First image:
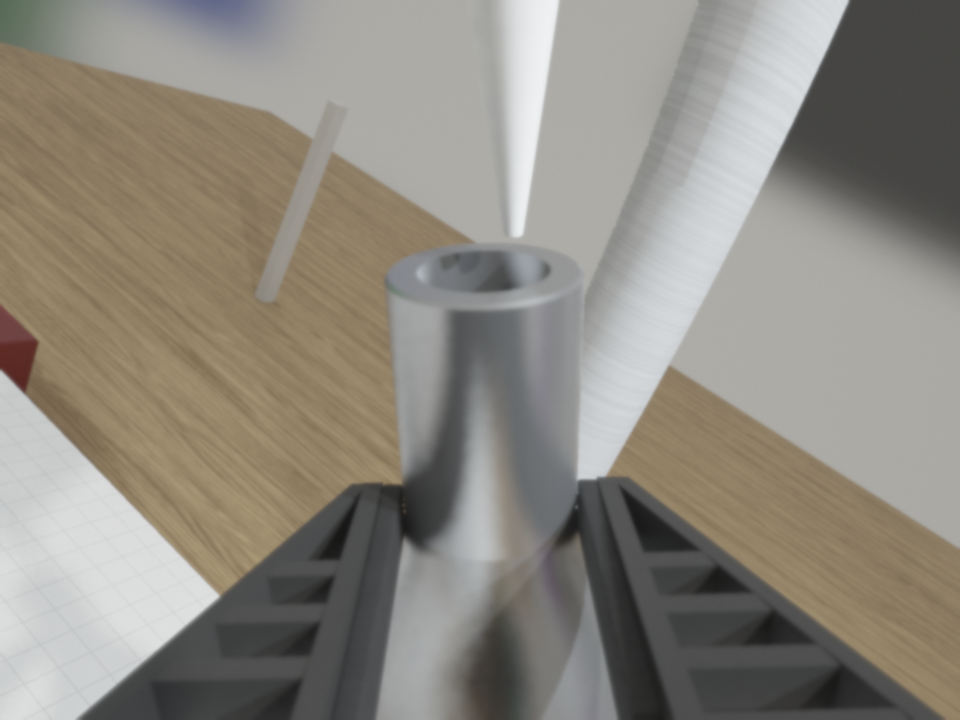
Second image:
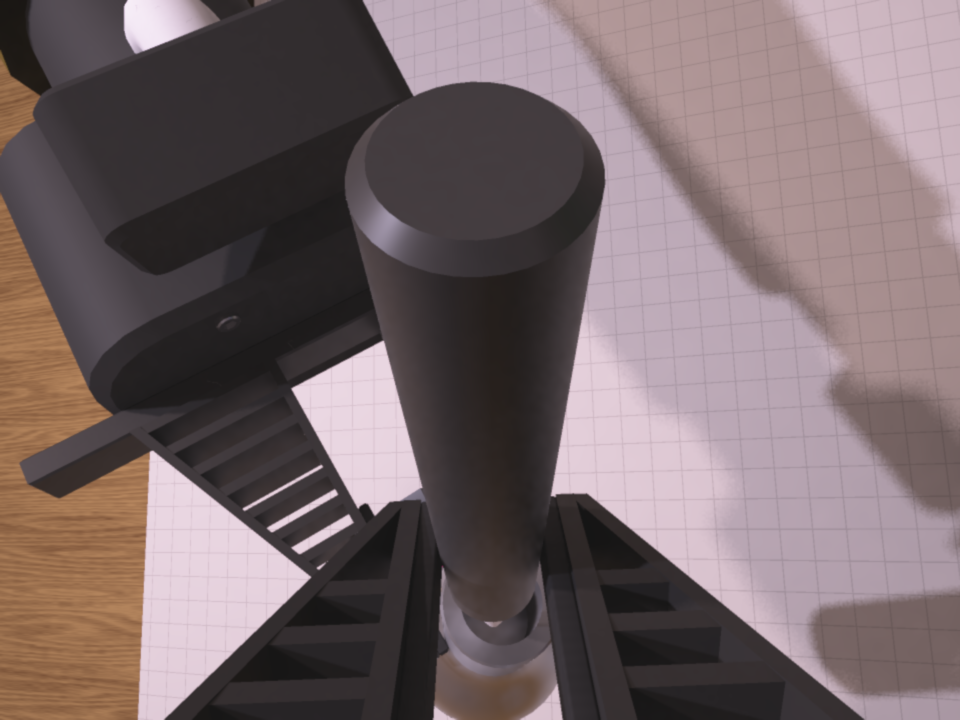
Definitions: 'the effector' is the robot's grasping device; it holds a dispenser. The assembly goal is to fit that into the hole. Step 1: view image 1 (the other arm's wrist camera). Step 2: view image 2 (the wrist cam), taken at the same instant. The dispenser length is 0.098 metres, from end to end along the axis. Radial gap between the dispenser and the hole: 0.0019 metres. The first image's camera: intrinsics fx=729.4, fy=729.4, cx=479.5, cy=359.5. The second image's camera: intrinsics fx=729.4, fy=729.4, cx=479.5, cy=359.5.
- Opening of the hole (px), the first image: [483, 269]
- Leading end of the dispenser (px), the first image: [512, 233]
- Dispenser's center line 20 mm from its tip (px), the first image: [512, 16]
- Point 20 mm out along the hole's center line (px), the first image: [478, 54]
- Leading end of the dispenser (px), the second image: [493, 620]
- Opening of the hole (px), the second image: [501, 601]
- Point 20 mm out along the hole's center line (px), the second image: [509, 581]
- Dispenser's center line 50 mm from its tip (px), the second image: [489, 521]
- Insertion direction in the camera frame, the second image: [-0.03, 0.44, 0.90]
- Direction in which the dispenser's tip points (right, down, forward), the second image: [0.02, 0.50, 0.86]
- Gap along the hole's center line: 3.1 mm
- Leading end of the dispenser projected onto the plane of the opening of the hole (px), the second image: [492, 622]
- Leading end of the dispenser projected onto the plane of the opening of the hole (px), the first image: [513, 262]
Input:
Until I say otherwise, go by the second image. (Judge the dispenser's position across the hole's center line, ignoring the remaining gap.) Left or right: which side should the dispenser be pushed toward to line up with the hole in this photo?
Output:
right
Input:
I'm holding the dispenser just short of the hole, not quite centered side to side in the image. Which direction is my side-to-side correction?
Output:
Rightward.
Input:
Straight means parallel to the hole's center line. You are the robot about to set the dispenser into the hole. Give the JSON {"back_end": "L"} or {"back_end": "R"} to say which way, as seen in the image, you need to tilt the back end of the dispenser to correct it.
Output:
{"back_end": "R"}
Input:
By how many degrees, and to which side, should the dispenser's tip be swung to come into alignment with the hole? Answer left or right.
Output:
3.1 degrees, left
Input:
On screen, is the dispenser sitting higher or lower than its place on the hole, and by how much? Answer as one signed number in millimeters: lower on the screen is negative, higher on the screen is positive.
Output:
-3.3 mm
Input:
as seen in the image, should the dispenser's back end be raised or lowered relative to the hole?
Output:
it should be lowered.
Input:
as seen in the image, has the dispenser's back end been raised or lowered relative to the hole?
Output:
it's been raised.
